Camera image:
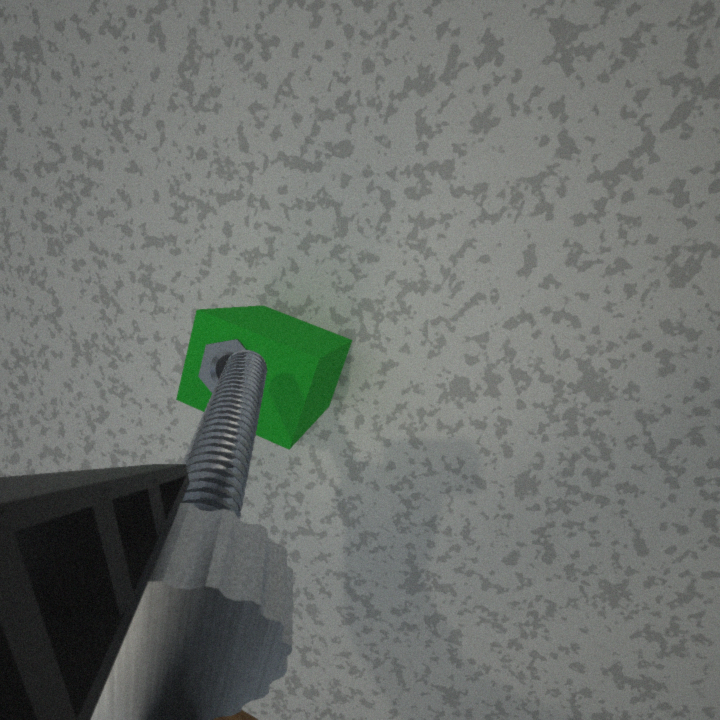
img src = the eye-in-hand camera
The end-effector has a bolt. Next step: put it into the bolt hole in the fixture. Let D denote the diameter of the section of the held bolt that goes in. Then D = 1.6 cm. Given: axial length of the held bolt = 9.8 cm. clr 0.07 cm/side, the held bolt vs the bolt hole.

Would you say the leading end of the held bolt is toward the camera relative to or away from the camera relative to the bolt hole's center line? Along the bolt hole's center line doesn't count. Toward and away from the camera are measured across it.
toward

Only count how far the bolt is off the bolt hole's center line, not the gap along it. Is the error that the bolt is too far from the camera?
No

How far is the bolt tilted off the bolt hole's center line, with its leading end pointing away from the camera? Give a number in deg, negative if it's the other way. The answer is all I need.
14

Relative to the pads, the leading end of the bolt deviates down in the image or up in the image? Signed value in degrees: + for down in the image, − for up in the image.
-9

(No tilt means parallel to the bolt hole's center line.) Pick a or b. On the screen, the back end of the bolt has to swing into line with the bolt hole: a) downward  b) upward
b

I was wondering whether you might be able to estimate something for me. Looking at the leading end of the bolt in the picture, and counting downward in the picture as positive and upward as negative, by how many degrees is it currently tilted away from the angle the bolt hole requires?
-21°
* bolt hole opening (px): x=228, y=371
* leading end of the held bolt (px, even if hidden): x=246, y=367
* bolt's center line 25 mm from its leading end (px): x=236, y=400
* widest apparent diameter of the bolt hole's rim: 34 px
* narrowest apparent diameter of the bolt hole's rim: 29 px
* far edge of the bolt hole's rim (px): x=214, y=377
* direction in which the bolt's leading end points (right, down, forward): [-0.16, -0.42, 0.89]
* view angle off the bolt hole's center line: 35°
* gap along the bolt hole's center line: 34.3 mm
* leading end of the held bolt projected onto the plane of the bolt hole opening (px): x=283, y=353
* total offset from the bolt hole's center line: 32.3 mm
